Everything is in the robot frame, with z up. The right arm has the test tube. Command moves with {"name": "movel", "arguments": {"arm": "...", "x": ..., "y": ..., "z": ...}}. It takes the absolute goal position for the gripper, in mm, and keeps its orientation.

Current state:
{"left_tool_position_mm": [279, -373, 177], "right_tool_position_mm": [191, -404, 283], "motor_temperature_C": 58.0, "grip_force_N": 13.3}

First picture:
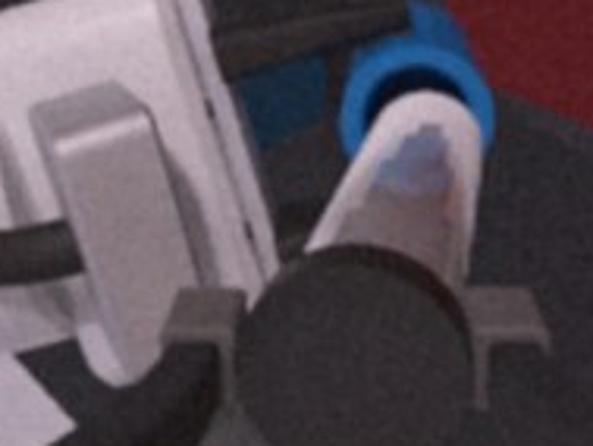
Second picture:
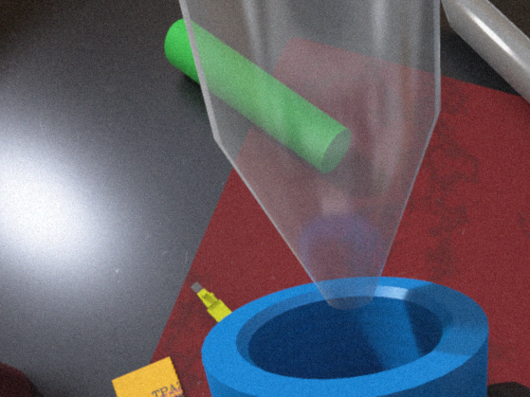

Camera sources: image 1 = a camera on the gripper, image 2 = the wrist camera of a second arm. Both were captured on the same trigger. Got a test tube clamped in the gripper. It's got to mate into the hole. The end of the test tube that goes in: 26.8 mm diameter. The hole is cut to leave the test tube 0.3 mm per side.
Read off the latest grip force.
13.3 N

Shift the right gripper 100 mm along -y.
{"name": "movel", "arguments": {"arm": "right", "x": 191, "y": -504, "z": 283}}
